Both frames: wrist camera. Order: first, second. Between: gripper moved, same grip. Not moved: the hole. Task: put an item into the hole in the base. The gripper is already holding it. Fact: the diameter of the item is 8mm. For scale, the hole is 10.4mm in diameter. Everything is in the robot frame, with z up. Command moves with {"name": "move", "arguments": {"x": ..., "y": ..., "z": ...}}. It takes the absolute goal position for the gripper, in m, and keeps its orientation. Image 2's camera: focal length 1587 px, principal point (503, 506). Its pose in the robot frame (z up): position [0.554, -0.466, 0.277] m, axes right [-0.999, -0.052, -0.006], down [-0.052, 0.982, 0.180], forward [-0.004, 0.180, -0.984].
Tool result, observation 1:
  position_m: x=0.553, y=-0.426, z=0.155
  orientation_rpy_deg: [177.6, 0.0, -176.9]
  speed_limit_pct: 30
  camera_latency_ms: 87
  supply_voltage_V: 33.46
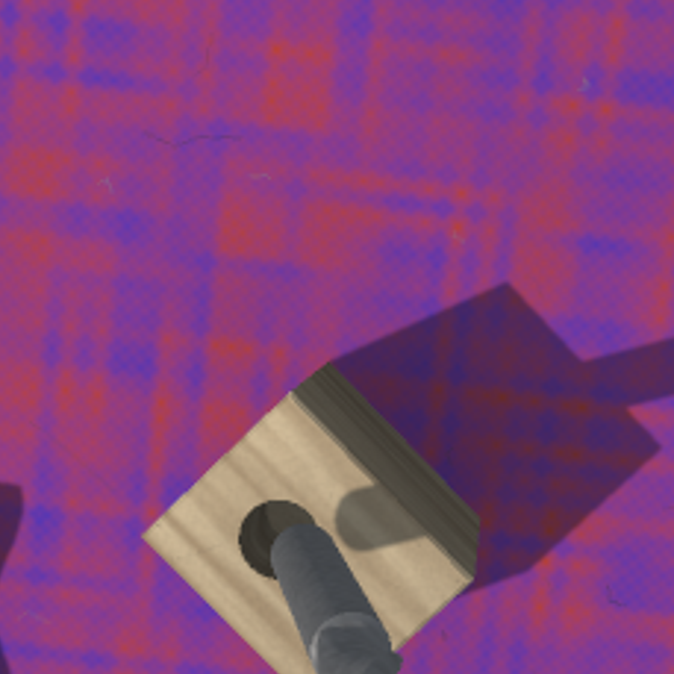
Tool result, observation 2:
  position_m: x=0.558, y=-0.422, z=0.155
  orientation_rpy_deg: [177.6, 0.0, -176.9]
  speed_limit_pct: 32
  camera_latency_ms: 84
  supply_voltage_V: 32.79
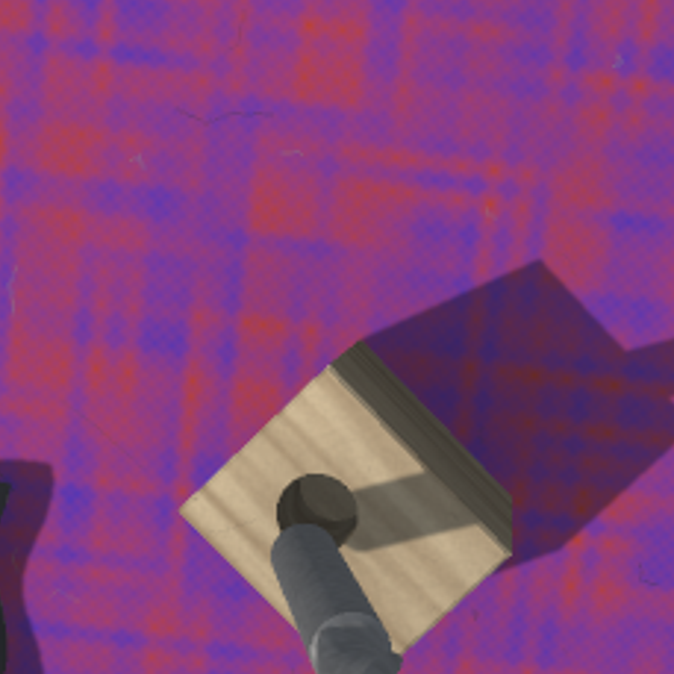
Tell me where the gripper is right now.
x=0.558, y=-0.422, z=0.155
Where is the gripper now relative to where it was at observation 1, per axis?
x=0.005, y=0.004, z=0.000
